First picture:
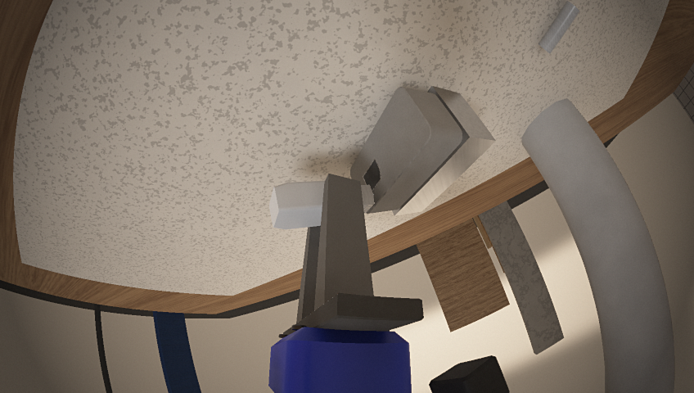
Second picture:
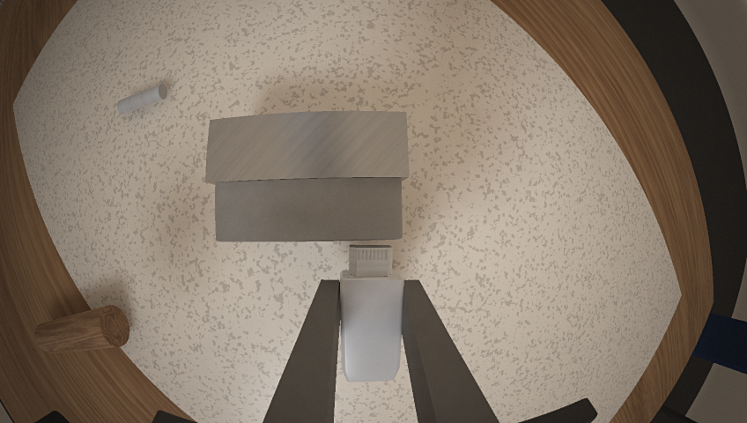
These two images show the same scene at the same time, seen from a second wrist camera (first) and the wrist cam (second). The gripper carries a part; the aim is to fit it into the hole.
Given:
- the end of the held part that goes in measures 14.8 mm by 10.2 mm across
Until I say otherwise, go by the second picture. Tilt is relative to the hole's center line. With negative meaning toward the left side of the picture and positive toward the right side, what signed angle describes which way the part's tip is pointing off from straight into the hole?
+2°
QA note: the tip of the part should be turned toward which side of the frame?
Left
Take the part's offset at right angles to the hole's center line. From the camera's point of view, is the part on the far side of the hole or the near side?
The near side
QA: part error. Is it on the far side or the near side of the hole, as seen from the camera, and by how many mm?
Near side, 8.5 mm
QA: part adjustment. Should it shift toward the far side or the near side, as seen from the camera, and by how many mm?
Far side, 8.5 mm
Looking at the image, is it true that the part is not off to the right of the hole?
No
